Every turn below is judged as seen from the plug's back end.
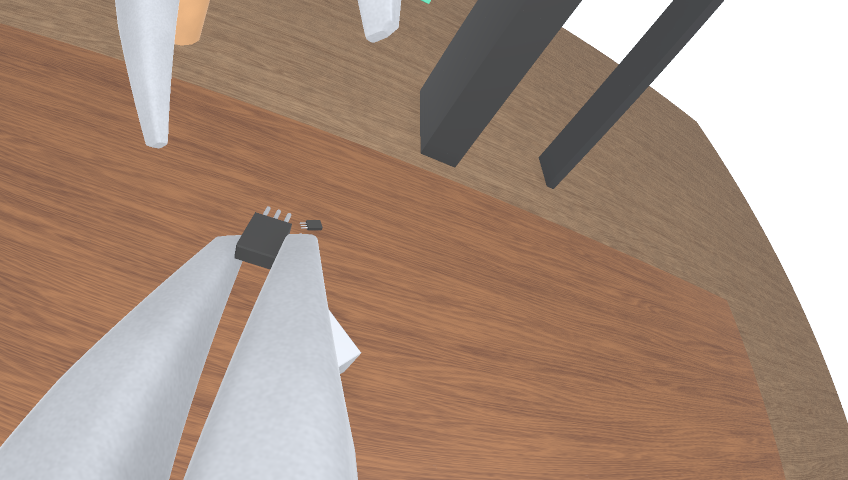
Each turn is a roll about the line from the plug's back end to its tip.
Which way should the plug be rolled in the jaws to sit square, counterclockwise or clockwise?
Counterclockwise
